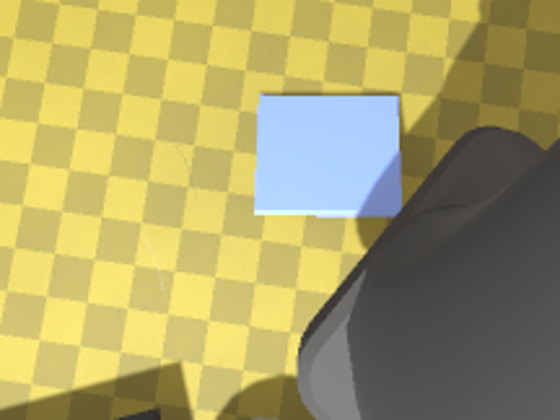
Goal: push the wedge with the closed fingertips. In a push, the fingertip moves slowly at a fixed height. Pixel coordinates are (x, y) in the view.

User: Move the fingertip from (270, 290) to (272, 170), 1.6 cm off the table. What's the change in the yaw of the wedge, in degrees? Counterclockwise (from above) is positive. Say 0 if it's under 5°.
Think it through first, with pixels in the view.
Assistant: In the view, it goes mostly up.
The center of mass is at (328, 167).
The push's line passes left of the center of mass.
Pushing up, left of the center of mass, turns it clockwise.
Answer: -36
